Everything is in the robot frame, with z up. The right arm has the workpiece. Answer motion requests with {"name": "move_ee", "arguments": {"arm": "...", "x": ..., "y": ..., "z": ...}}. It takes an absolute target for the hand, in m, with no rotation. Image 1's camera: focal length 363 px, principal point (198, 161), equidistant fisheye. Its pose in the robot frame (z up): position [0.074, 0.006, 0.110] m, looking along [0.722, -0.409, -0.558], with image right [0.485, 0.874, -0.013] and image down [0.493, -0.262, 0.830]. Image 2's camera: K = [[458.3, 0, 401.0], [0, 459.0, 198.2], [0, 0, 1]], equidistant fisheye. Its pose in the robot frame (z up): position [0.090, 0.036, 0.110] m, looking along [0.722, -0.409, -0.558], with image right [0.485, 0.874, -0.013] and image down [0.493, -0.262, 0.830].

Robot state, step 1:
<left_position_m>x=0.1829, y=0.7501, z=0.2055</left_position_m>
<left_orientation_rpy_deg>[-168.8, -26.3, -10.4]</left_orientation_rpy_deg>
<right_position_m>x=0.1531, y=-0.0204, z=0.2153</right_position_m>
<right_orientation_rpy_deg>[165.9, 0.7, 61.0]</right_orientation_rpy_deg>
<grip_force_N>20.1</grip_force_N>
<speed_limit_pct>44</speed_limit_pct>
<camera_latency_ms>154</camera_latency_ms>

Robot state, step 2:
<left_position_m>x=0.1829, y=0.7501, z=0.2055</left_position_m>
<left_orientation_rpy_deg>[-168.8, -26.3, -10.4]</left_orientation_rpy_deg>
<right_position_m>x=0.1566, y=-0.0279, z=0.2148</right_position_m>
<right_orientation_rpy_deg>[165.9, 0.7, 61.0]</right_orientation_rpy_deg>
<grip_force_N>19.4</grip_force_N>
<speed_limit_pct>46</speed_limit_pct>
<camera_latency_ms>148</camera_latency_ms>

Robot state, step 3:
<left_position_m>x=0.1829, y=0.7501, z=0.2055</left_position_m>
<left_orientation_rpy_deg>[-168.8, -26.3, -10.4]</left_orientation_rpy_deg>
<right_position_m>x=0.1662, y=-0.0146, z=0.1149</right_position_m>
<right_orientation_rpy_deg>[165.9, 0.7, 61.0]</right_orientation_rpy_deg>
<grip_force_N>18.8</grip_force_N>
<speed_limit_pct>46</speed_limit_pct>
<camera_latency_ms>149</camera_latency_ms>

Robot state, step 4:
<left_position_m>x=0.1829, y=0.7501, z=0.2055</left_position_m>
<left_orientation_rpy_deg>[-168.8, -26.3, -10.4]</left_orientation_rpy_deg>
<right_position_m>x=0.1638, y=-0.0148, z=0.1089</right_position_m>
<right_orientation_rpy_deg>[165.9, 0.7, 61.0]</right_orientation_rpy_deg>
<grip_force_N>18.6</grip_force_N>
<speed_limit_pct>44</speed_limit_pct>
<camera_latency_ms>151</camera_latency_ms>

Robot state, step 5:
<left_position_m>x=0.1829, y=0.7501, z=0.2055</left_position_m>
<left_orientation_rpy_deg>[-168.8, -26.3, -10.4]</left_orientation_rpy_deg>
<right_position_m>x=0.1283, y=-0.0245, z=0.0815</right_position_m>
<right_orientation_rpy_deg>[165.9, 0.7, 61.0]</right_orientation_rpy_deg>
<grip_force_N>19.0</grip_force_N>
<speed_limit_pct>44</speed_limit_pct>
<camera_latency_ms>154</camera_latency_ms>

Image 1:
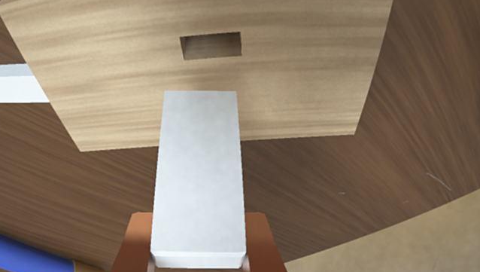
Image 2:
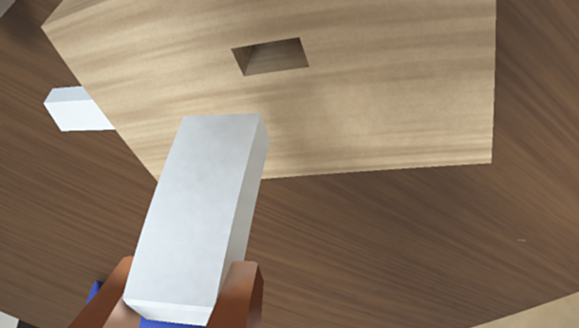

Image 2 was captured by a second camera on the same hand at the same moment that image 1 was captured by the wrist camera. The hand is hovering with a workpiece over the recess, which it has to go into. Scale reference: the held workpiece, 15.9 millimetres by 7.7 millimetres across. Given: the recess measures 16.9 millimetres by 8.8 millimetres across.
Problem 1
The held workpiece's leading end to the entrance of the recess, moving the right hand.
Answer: {"name": "move_ee", "arguments": {"arm": "right", "x": 0.1323, "y": -0.0235, "z": 0.0573}}
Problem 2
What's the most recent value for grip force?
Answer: 19.0 N
